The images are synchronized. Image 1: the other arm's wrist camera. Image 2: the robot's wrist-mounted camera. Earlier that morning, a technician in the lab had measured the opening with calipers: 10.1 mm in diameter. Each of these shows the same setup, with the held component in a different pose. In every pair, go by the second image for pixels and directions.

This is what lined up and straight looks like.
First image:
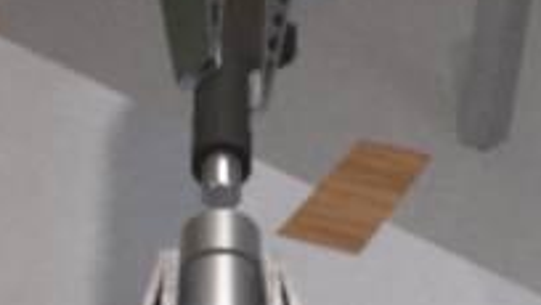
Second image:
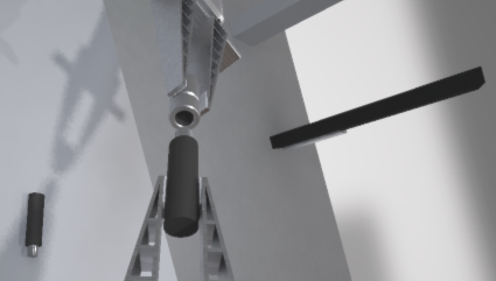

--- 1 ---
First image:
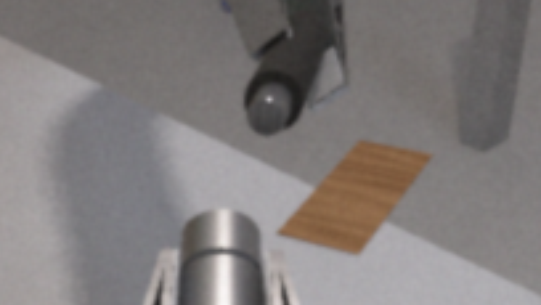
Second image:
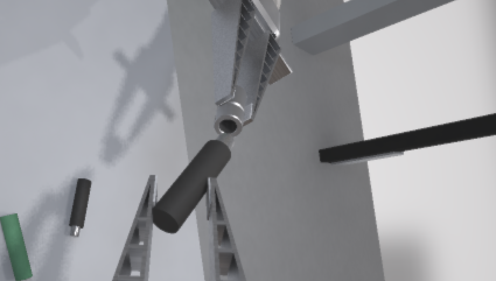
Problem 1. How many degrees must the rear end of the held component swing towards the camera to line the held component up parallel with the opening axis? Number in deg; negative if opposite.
0
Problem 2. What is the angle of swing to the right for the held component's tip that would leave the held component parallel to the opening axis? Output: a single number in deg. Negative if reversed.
-19

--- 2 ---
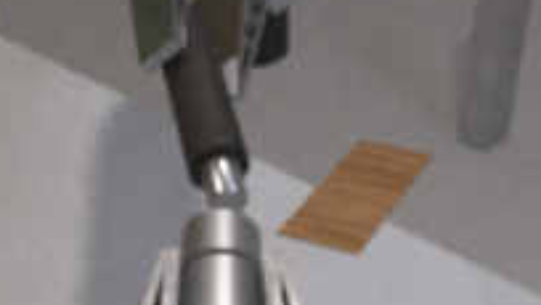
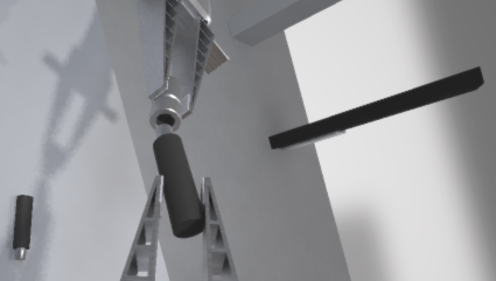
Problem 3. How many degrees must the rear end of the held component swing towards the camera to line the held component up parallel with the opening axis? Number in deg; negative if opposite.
3
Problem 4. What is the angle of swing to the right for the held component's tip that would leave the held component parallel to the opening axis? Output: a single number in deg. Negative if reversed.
14

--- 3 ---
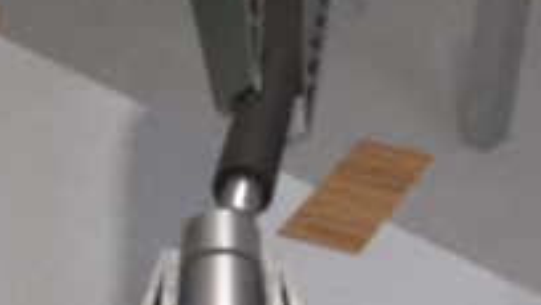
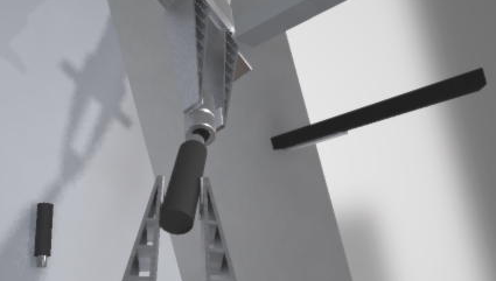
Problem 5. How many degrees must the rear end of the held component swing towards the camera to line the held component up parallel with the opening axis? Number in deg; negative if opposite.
-7
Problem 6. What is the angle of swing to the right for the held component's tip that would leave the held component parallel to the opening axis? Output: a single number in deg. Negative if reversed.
-8
